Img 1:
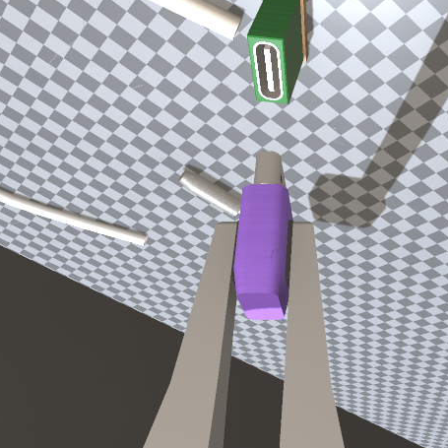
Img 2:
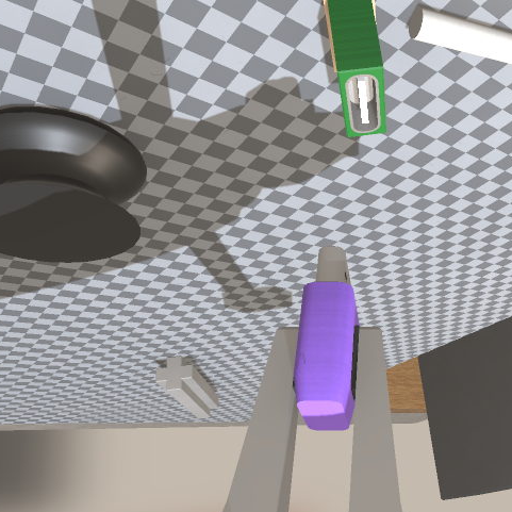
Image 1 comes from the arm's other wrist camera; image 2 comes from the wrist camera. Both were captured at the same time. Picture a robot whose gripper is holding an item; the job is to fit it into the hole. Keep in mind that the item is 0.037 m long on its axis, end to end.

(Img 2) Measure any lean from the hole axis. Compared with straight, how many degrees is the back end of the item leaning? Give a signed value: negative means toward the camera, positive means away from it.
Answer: -9.1°
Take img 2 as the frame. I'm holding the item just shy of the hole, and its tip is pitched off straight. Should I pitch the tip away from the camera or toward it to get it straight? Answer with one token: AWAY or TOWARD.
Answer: TOWARD
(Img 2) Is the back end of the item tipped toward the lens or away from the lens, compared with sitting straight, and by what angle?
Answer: Toward the lens, 9.1°
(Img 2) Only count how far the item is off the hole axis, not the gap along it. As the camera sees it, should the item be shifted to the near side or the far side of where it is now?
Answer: the near side
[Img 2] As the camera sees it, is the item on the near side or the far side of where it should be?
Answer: the far side
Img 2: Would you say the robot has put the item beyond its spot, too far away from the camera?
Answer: Yes
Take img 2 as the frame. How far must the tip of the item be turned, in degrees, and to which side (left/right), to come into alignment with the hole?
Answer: 9.1 degrees, left
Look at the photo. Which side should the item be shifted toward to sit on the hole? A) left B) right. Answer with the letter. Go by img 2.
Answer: B
